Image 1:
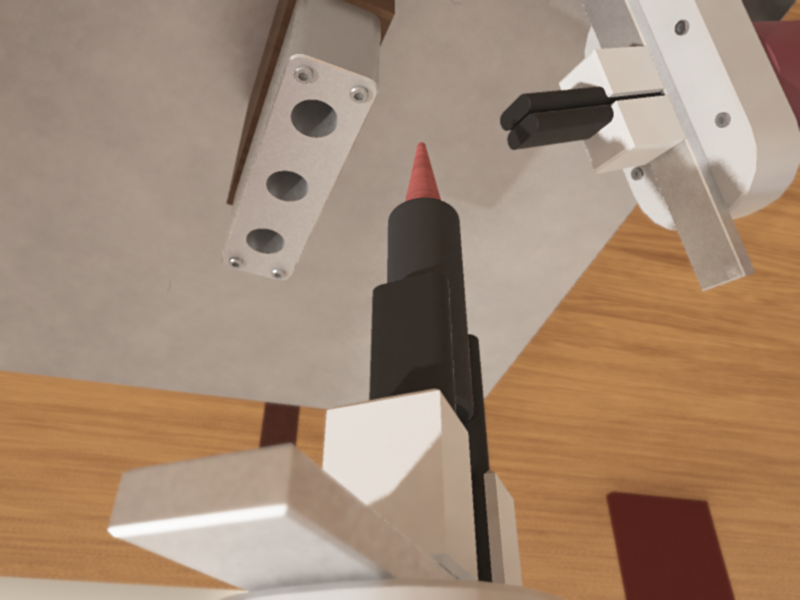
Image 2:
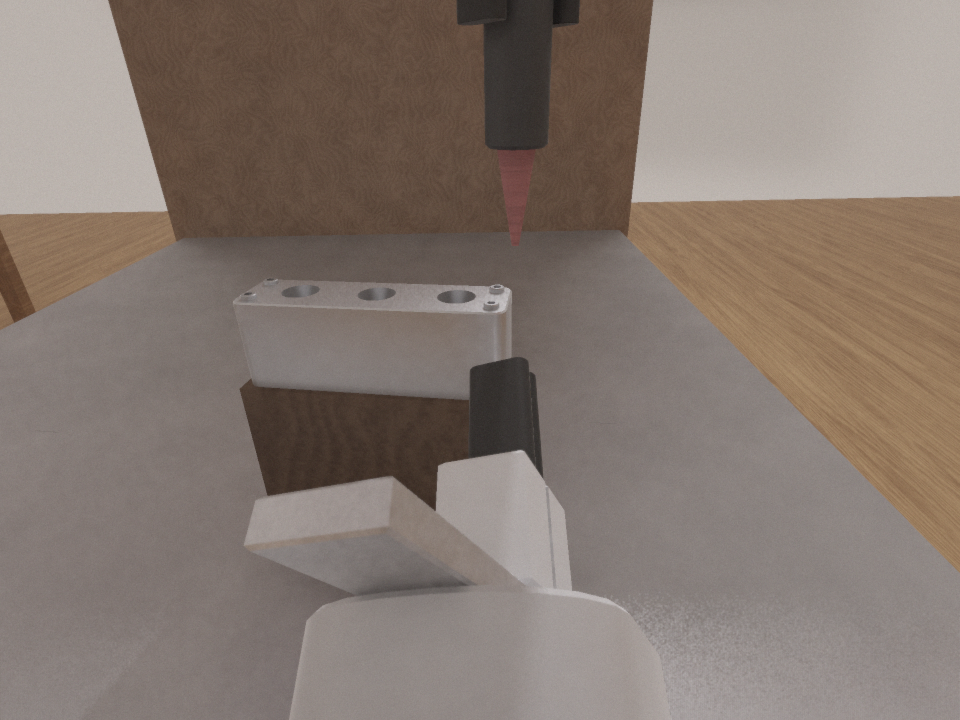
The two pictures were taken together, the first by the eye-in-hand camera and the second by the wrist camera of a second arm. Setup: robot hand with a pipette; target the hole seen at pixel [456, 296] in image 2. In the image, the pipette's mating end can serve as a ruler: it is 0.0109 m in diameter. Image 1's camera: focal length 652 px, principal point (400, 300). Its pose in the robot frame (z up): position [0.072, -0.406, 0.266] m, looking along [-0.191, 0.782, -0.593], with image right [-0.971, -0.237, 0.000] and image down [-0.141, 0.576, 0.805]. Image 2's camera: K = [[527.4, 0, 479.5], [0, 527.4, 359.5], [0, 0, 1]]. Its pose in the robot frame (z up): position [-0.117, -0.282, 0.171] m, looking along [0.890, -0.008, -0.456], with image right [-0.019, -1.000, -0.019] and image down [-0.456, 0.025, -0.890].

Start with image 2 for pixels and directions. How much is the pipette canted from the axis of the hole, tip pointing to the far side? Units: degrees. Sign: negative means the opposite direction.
0
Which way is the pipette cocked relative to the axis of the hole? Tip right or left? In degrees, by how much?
0 degrees
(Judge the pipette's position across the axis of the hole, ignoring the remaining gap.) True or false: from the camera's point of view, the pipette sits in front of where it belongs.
True
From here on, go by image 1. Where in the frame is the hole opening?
(314, 119)
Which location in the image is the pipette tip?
(421, 145)
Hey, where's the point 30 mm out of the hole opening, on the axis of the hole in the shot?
(306, 188)
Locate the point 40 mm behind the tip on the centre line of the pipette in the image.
(424, 260)
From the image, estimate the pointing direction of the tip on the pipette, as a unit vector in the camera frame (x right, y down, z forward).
[0.00, -0.81, 0.59]
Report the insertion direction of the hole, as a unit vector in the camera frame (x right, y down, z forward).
[0.00, -0.81, 0.59]
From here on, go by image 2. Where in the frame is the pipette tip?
(515, 245)
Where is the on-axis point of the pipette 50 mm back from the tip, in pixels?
(517, 52)
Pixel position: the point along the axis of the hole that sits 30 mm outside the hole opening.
(453, 214)
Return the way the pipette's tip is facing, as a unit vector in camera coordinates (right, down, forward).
[0.02, 0.89, 0.46]
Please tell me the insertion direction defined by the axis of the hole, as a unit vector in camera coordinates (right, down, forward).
[0.02, 0.89, 0.46]
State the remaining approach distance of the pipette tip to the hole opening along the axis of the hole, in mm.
26 mm
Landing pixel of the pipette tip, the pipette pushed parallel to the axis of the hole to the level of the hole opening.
(514, 325)
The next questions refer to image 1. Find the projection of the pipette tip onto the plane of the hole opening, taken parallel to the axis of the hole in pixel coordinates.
(419, 85)
